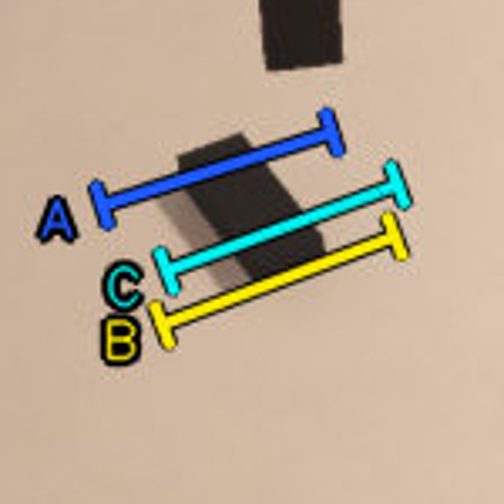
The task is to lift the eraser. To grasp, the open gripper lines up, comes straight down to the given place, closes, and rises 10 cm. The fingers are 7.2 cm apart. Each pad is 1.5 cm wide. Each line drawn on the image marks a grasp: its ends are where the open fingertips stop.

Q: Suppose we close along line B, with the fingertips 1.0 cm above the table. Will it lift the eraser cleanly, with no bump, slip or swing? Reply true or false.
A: false
